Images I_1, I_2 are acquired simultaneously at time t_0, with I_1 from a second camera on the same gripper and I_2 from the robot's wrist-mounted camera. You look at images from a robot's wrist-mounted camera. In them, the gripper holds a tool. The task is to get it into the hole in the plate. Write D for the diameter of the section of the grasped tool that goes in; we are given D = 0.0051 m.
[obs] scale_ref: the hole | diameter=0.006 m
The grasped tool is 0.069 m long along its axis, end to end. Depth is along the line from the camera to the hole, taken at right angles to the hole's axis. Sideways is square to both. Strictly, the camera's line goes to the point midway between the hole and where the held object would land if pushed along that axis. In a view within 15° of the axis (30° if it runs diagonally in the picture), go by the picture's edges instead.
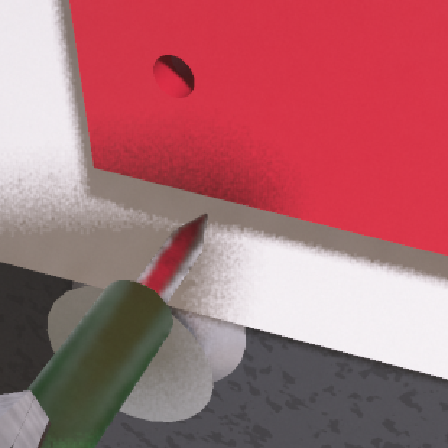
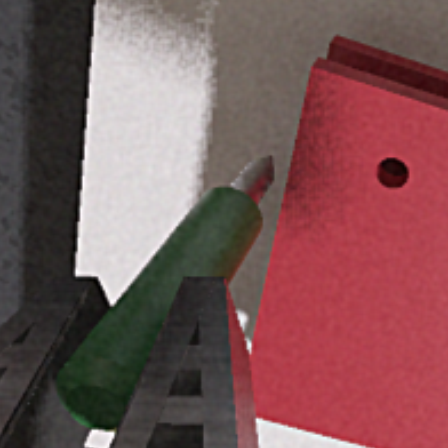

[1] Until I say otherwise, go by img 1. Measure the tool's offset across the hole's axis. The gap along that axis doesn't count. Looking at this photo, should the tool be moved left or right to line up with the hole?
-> It should be moved left.
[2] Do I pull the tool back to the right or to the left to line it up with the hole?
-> left
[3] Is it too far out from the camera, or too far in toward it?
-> Too far out from the camera, 15 mm.
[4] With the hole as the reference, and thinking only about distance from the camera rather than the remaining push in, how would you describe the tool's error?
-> Further from the camera than the target
